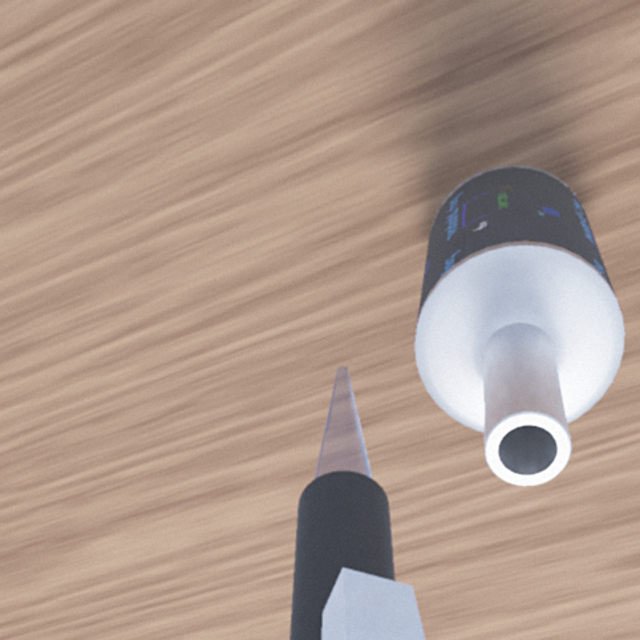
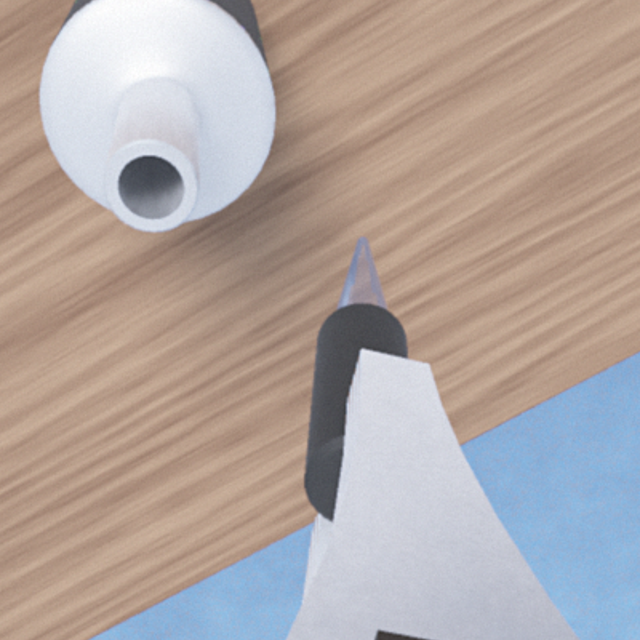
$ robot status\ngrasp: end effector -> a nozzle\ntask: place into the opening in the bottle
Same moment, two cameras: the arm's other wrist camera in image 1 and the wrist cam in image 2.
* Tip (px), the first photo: (342, 370)
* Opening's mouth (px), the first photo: (527, 450)
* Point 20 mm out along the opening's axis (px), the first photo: (533, 509)
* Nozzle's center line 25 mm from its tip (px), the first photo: (343, 442)
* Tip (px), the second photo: (363, 242)
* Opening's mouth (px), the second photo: (151, 187)
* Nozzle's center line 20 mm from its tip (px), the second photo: (362, 284)
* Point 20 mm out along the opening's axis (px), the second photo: (146, 229)
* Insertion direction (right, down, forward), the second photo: [-0.13, -0.54, 0.83]
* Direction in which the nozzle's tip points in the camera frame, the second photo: [0.00, -0.53, 0.85]
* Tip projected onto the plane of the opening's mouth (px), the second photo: (362, 241)
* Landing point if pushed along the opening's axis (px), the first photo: (342, 370)

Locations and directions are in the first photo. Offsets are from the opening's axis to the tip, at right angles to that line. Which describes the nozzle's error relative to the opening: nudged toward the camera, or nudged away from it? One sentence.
It's nudged toward the camera.

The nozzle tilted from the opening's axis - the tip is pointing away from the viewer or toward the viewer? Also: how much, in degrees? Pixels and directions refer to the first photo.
1.9° toward

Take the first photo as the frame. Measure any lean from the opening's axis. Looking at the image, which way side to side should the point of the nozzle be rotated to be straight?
Right

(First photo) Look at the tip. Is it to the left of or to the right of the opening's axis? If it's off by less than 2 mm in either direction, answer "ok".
Left

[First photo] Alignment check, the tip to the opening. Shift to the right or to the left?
Right
